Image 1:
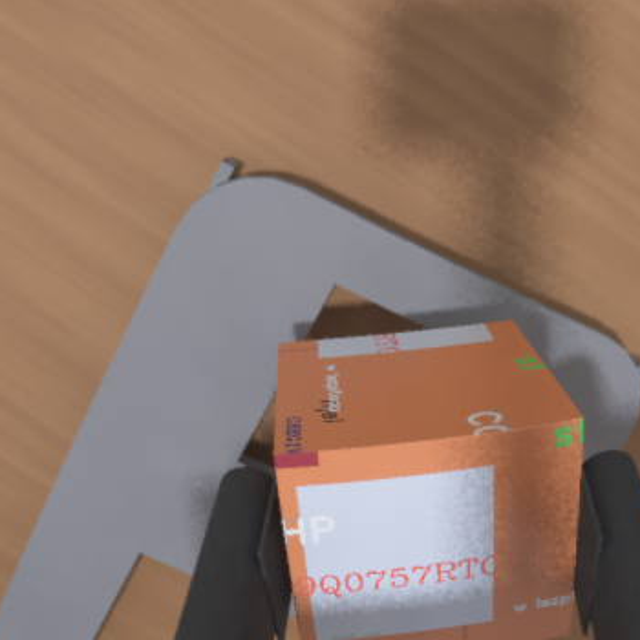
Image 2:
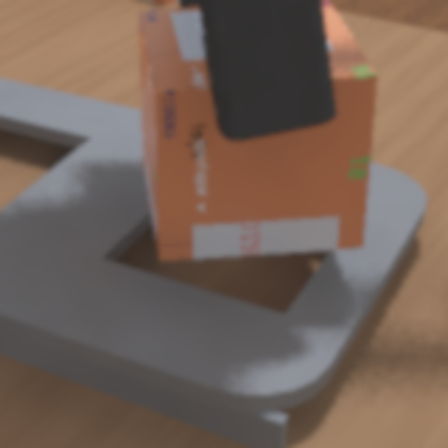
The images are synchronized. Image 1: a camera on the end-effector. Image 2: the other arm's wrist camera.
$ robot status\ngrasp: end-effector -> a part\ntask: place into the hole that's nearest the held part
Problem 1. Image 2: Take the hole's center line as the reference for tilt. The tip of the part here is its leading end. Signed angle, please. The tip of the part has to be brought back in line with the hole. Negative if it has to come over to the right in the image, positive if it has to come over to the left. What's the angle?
3°

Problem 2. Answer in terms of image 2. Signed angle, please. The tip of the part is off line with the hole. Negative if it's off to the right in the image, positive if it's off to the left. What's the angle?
-3°

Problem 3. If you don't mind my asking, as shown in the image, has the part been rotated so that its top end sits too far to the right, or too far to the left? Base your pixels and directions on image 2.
Its top end sits 3° too far to the left.

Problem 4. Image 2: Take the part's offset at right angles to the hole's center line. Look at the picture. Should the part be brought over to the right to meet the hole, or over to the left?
left

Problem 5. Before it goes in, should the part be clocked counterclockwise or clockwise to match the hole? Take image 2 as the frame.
clockwise

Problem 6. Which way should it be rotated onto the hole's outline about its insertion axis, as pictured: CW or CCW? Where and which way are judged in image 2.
CW

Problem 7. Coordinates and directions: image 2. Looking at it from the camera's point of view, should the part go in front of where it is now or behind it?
behind

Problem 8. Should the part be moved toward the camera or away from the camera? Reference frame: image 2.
away from the camera

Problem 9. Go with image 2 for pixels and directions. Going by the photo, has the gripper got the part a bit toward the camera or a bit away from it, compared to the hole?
A bit toward the camera, 2.9 mm.
